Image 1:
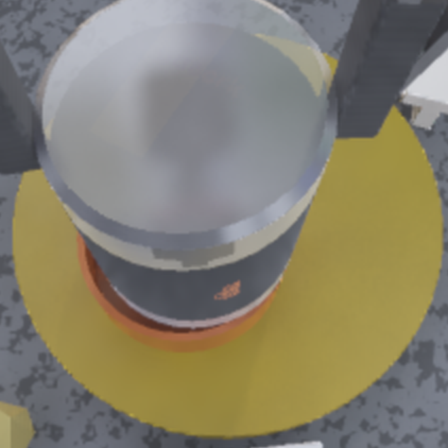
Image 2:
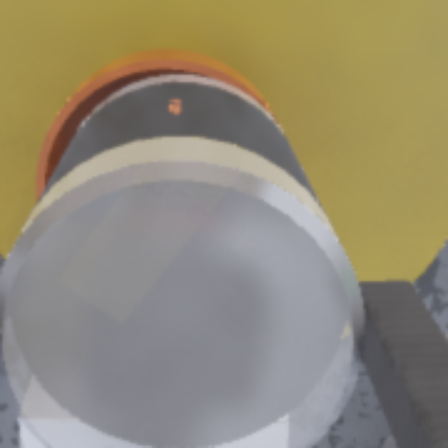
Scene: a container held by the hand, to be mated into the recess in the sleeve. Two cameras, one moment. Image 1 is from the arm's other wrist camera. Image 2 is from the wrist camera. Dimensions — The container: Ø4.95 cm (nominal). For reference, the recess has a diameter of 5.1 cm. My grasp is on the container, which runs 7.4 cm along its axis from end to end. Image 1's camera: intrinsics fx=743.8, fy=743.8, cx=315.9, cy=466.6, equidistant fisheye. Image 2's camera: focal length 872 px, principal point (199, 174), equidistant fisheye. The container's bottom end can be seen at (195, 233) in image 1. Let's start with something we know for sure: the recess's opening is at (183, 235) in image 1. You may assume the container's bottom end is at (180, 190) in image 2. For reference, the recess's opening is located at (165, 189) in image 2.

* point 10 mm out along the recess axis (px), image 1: (182, 222)
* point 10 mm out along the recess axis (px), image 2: (164, 203)
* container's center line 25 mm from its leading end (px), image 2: (179, 228)
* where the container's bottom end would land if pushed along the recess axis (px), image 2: (179, 190)
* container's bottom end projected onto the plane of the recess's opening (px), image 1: (195, 233)
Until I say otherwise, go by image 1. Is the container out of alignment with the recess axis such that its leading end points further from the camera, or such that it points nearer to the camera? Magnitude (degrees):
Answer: 1 degree further
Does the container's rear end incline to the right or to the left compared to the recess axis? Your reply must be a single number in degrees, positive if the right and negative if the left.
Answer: 0
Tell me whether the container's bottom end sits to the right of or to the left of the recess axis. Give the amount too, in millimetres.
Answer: 3.0 mm right
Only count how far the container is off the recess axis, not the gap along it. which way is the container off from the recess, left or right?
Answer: right
